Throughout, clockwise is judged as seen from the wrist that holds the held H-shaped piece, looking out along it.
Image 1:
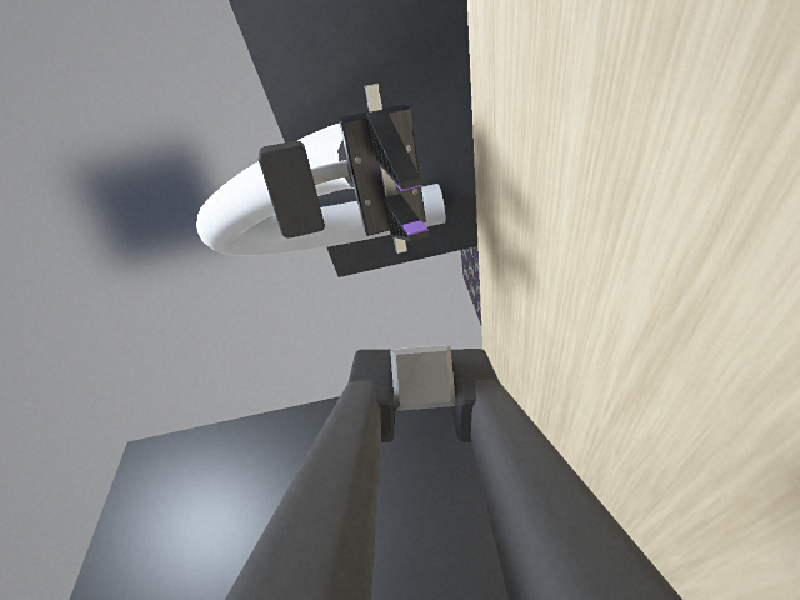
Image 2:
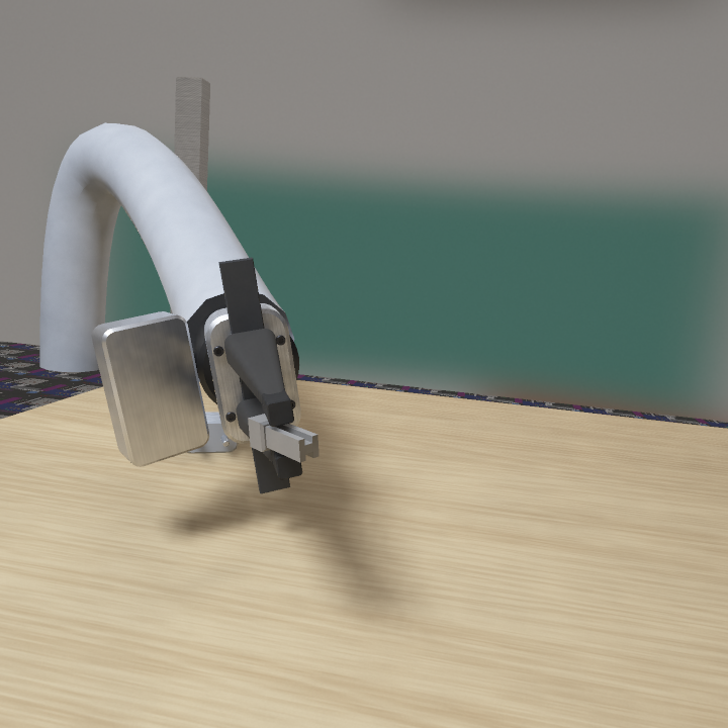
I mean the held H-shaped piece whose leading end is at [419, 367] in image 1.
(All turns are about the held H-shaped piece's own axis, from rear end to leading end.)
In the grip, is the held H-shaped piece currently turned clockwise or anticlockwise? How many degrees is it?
4 deg anticlockwise

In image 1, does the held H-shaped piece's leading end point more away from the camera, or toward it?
away
